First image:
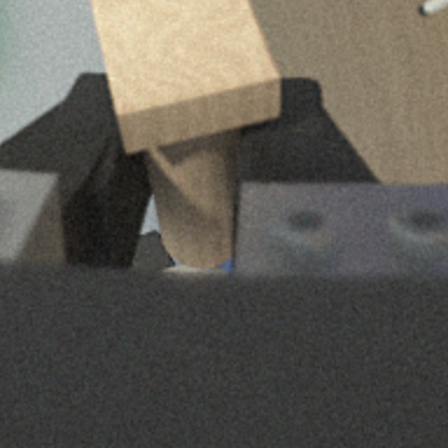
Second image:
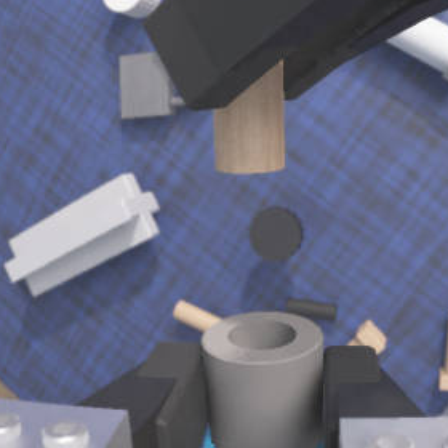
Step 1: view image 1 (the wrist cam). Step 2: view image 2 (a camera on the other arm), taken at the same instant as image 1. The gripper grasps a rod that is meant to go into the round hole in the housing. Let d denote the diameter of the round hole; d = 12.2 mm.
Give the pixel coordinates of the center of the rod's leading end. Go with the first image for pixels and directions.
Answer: (202,230)

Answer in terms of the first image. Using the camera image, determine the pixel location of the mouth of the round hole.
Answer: (193,319)

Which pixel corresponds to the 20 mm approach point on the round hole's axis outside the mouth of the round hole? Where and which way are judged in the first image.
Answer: (185,273)

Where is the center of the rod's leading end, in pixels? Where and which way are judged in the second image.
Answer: (250,167)

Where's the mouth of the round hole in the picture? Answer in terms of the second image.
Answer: (262,334)

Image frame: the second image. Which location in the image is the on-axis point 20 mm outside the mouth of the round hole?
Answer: (257,224)

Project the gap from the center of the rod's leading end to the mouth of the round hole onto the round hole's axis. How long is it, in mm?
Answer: 28.9 mm

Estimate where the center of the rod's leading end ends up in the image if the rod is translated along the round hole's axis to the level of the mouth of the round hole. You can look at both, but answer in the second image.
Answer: (256,325)

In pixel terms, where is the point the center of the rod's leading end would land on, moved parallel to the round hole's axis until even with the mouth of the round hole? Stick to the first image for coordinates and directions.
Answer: (211,302)

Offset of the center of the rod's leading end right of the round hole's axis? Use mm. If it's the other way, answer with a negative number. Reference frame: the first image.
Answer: 3.3

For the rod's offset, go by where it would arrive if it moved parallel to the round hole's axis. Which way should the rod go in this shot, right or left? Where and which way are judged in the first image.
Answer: It should go left.

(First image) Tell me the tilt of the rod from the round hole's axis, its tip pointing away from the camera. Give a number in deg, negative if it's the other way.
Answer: 0.0

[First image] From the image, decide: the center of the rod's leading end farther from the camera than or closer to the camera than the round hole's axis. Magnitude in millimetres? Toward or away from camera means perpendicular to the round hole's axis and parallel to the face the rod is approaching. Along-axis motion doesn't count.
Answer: Farther, 2.5 mm
